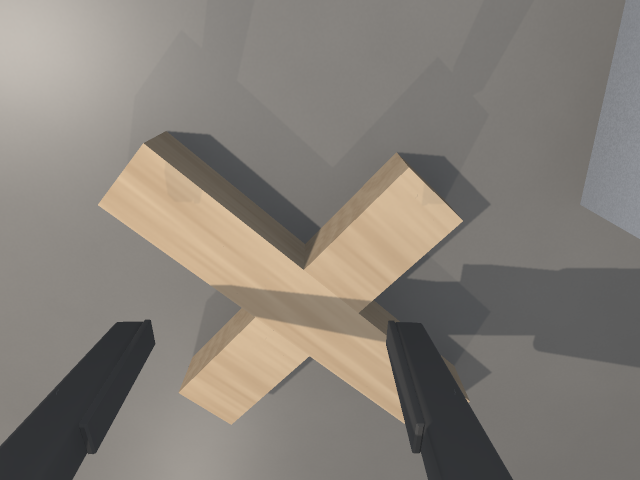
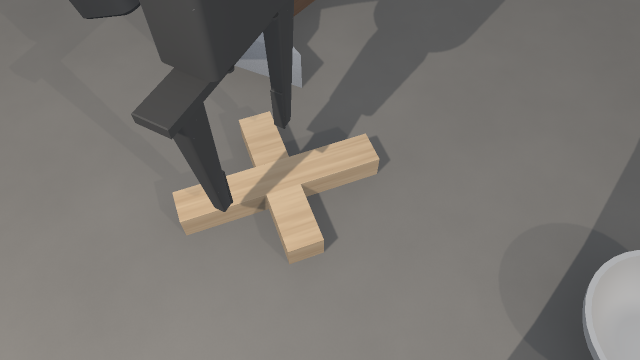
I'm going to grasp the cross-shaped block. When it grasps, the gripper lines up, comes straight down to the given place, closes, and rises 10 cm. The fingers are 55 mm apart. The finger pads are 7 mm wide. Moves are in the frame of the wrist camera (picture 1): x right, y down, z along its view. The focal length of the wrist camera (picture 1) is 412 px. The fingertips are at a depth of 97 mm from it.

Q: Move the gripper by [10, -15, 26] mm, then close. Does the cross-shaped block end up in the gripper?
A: No.
